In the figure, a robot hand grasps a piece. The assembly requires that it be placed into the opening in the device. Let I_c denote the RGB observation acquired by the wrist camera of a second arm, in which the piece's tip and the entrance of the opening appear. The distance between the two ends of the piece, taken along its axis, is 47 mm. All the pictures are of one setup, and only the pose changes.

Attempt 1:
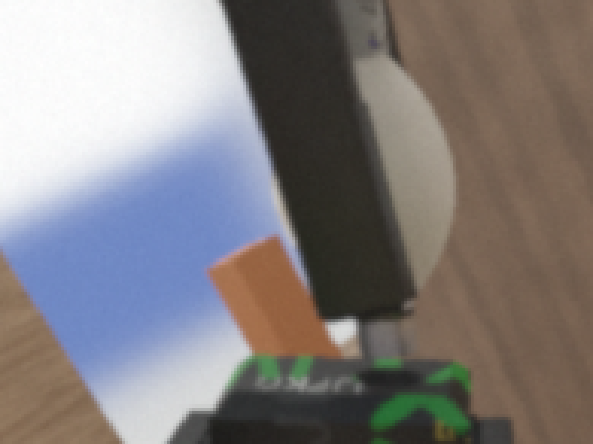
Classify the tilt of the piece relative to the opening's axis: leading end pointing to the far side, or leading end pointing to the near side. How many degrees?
near side, 1°
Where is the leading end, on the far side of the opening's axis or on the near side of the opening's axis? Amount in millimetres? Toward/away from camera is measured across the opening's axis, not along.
0.0 mm
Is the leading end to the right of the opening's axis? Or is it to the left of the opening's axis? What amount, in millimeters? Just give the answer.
0.0 mm

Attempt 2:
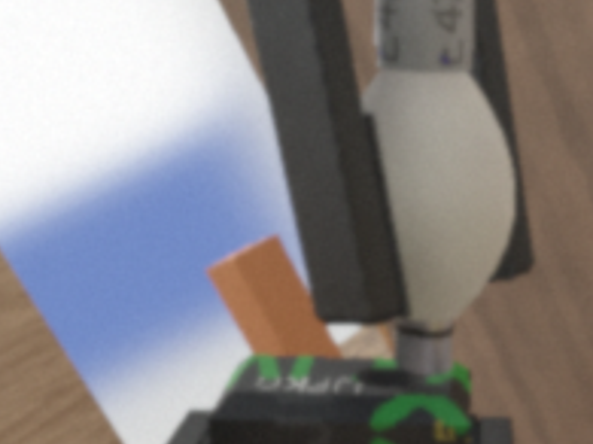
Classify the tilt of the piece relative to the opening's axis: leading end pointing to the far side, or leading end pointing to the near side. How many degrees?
0°
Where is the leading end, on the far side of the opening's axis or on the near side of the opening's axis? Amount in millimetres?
near side, 2.7 mm
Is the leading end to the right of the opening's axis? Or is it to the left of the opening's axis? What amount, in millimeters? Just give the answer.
right, 4.1 mm

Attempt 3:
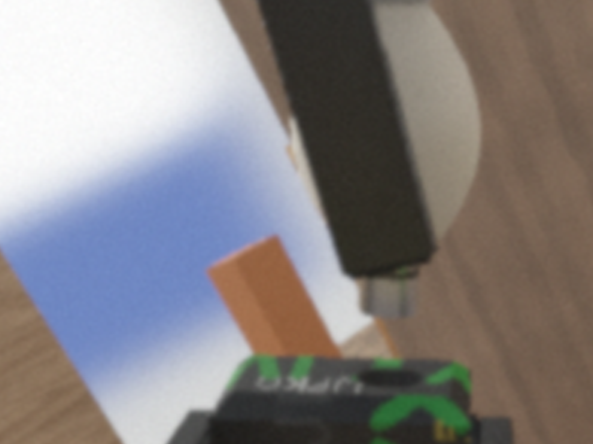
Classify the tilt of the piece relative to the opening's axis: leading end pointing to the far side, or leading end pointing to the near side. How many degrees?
0°
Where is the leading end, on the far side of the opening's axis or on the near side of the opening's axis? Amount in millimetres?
0.0 mm
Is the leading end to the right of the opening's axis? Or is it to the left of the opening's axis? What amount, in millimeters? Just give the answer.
0.0 mm

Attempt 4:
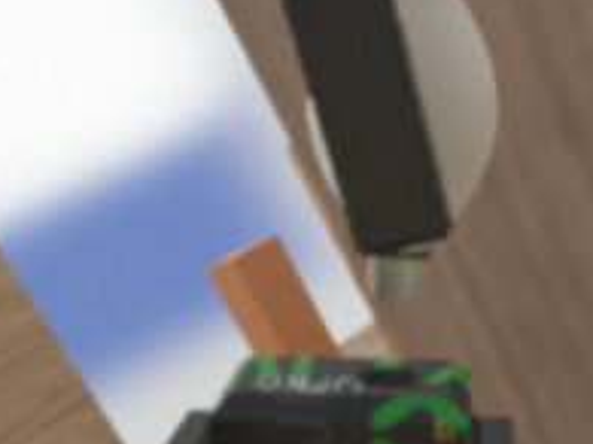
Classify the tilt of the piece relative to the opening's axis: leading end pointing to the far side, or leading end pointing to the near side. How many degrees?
near side, 3°
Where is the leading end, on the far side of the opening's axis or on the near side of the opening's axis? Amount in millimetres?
near side, 1.0 mm
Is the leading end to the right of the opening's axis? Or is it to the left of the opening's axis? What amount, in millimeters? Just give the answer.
right, 1.3 mm

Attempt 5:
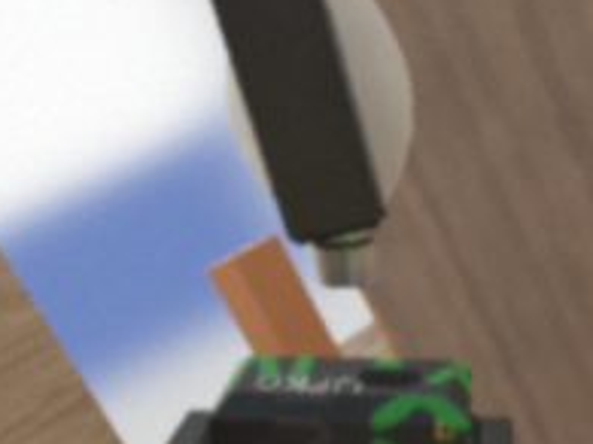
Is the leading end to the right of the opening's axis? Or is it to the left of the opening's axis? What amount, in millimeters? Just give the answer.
left, 4.6 mm

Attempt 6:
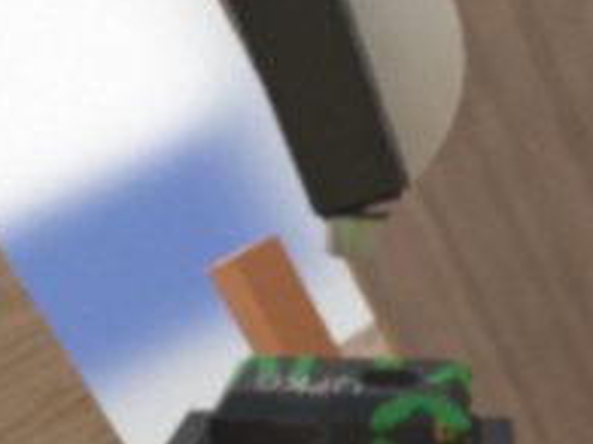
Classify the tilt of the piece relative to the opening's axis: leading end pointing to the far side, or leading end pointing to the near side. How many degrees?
near side, 4°
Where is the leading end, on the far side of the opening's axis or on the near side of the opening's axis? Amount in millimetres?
far side, 0.8 mm
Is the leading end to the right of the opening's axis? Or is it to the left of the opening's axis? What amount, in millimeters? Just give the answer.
left, 3.9 mm

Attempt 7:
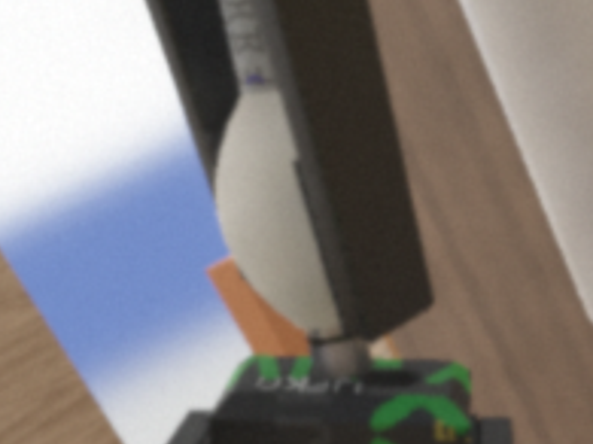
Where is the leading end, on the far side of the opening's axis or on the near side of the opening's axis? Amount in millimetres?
far side, 0.6 mm
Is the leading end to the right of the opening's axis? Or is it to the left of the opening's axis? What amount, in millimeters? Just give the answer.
left, 5.5 mm

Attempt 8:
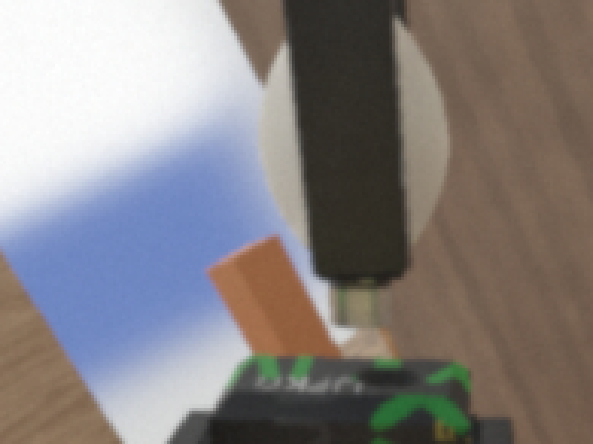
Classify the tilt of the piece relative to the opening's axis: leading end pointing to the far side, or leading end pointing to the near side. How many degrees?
near side, 6°
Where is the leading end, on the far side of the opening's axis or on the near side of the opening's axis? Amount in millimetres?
near side, 2.2 mm
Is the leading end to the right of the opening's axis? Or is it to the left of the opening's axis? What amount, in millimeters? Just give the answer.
left, 3.2 mm
